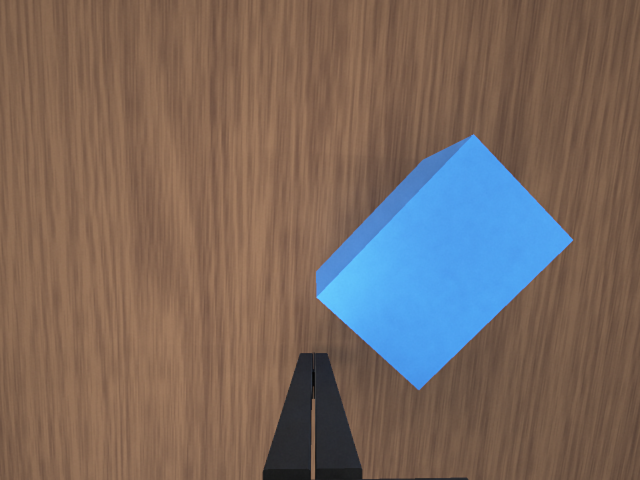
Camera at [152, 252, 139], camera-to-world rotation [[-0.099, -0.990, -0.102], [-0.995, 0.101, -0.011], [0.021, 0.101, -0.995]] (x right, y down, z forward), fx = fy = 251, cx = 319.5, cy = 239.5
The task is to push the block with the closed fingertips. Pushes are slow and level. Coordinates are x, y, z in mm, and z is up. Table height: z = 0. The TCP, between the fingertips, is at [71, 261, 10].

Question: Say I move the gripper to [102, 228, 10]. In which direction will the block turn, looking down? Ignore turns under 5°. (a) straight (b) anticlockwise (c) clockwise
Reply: a
